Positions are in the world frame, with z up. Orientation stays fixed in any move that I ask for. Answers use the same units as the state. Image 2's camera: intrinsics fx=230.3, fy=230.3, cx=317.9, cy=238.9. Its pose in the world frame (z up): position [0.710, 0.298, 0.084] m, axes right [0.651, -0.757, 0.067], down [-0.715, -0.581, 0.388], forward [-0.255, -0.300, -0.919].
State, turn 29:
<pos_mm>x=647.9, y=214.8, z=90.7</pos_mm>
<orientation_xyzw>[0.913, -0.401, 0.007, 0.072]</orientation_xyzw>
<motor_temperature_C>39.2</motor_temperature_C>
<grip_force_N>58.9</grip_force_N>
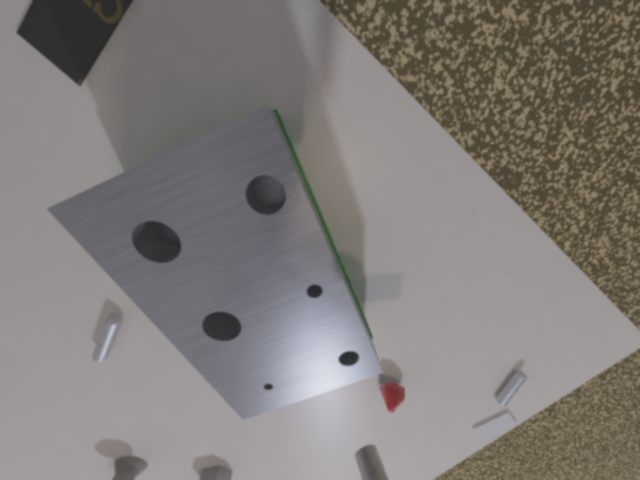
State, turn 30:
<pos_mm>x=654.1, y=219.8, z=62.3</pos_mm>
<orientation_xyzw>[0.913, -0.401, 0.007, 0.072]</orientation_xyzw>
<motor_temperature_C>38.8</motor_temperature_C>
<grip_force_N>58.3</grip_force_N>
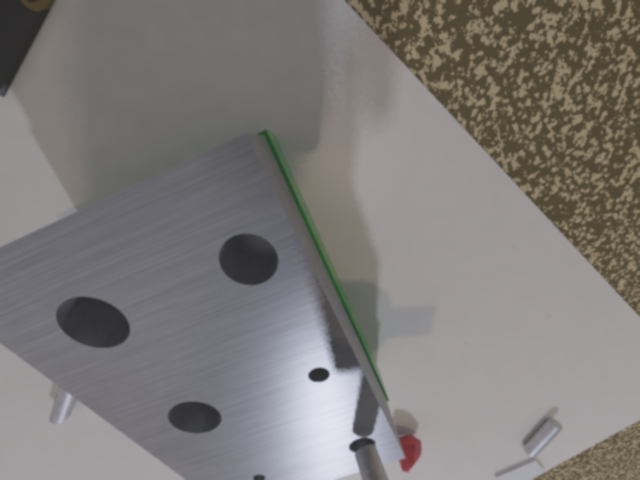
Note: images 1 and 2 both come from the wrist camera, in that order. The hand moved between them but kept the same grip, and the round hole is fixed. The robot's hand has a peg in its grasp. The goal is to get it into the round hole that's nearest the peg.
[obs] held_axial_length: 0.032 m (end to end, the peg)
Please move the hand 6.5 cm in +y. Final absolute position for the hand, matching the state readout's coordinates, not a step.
x=654.1, y=284.8, z=62.3

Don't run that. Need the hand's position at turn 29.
x=647.9, y=214.8, z=90.7

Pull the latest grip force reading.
58.3 N
